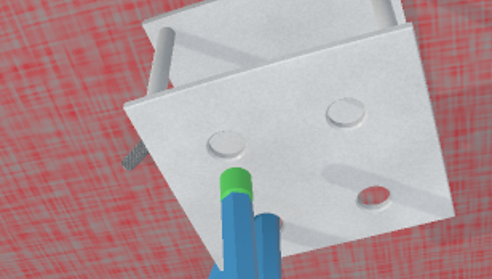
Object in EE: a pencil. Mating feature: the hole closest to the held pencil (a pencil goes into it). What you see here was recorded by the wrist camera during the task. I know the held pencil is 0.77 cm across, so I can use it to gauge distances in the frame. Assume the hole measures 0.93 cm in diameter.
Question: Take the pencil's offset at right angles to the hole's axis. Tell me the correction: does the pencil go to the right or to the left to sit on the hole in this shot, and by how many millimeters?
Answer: To the left, 2.3 millimeters
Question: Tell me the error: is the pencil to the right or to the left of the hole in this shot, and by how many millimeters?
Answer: To the right, 2.3 millimeters
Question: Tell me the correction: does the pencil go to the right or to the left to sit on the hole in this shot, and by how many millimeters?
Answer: To the left, 2.3 millimeters
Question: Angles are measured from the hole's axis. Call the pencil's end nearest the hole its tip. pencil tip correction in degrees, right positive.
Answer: 3
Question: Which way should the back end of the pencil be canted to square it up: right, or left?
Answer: It should be canted left.
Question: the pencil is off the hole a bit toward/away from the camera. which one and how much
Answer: toward, 1.4 mm
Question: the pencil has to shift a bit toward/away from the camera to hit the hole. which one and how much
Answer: away, 1.4 mm
